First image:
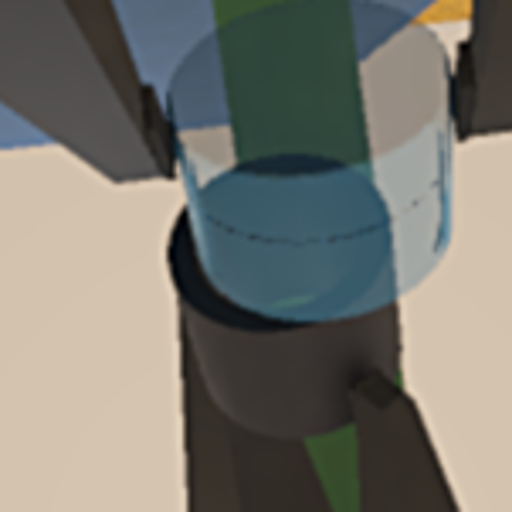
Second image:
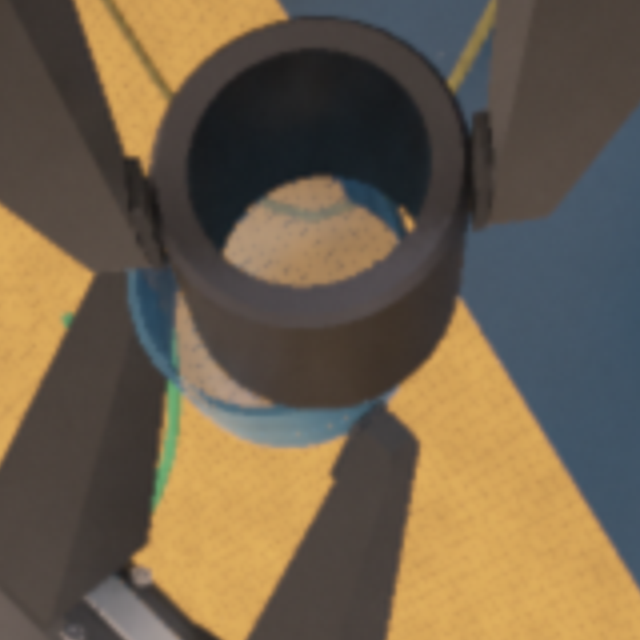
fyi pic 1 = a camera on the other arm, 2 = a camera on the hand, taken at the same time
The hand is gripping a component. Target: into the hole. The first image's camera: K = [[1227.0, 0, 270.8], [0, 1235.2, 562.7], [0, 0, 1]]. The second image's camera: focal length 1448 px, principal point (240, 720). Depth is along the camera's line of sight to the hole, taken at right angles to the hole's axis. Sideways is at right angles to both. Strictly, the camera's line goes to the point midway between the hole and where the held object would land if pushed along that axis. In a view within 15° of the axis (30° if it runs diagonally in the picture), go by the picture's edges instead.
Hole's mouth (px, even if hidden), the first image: (324, 227)
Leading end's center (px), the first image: (278, 239)
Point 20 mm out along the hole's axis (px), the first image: (335, 325)
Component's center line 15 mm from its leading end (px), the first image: (291, 302)
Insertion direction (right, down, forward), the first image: [-0.13, -0.55, -0.82]
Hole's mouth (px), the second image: (266, 271)
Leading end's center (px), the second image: (322, 276)
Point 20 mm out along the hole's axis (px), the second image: (240, 221)
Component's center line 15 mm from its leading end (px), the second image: (315, 225)
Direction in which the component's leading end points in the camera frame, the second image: [0.11, 0.09, 0.99]
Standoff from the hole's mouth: 4.4 mm
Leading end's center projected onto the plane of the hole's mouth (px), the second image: (326, 286)
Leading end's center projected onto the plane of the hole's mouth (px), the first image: (274, 216)

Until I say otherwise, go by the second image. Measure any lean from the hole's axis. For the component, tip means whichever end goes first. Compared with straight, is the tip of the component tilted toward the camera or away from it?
The tip is tilted 4° toward the camera.

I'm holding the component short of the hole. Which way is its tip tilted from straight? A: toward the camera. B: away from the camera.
A

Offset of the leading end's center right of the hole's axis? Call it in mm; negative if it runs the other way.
6.1

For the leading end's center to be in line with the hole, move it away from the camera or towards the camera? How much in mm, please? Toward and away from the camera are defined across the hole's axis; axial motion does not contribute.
5.4 mm away

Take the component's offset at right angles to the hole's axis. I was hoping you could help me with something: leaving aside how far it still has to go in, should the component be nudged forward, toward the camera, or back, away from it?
back

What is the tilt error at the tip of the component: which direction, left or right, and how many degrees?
Left, 6°

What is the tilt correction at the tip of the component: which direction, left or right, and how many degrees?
Right, 6°

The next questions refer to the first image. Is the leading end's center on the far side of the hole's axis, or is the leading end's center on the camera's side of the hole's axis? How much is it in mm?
4.1 mm to the far side

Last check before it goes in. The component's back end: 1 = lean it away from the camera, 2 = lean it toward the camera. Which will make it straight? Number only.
2

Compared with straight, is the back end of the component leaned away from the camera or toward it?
Away from the camera
